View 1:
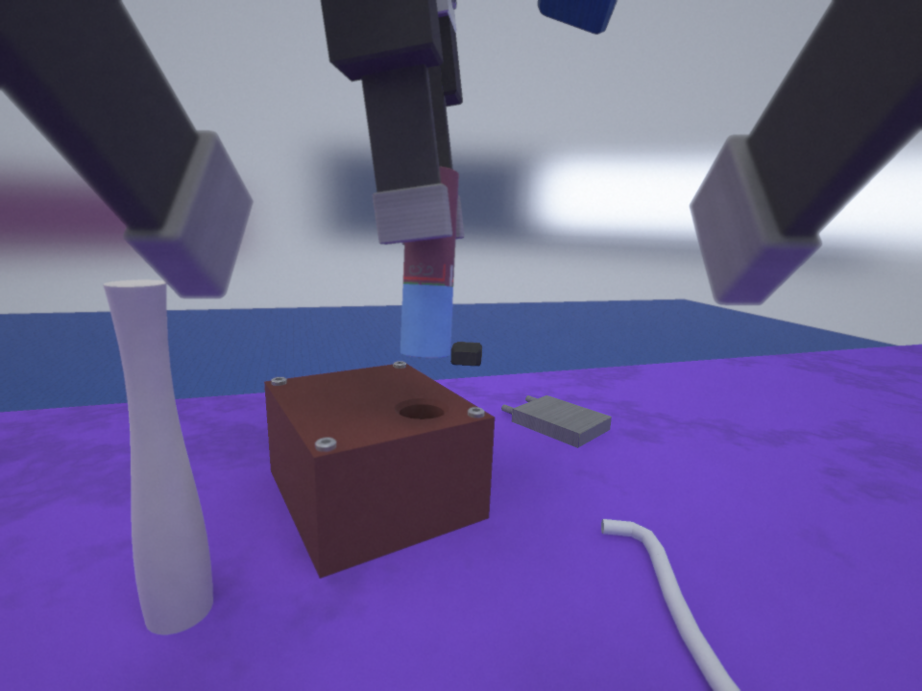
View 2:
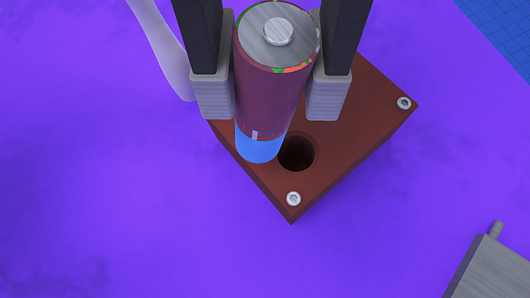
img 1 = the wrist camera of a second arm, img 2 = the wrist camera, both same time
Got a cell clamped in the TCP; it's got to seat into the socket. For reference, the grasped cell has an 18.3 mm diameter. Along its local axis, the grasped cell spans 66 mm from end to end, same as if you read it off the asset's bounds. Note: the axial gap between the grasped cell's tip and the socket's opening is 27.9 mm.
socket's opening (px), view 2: (295, 152)
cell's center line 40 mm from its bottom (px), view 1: (430, 243)
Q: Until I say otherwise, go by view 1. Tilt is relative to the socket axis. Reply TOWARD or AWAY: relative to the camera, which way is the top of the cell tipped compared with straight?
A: AWAY
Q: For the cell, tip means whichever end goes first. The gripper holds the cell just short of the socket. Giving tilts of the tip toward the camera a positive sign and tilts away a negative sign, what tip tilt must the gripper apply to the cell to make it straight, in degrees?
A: -8°
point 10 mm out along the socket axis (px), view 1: (422, 385)
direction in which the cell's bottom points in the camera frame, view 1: [-0.05, 0.99, 0.11]
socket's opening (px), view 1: (422, 408)
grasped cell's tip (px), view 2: (258, 141)
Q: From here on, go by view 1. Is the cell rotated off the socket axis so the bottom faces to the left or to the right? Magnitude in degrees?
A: left, 1°
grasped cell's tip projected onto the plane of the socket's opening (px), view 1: (424, 424)
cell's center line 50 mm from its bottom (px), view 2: (270, 73)
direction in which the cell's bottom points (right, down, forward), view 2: [-0.08, 0.32, 0.94]
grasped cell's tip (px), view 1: (425, 354)
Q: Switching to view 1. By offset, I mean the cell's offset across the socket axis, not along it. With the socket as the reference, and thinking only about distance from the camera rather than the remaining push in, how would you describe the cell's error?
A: Closer to the camera than the target
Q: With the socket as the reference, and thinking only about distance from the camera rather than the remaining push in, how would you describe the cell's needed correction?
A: Further from the camera
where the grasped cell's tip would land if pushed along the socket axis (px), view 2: (262, 161)
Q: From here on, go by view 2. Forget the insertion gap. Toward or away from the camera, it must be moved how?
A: Away from the camera
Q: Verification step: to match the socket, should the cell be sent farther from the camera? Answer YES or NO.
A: YES
